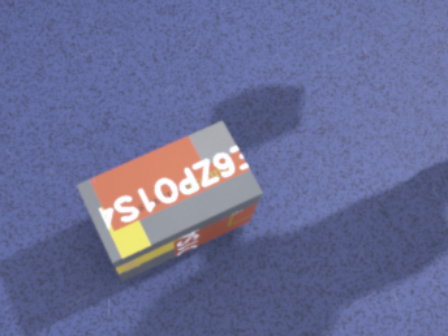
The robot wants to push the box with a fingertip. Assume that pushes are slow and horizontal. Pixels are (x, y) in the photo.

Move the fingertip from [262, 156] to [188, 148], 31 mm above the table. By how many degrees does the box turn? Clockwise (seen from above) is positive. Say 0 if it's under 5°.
-24
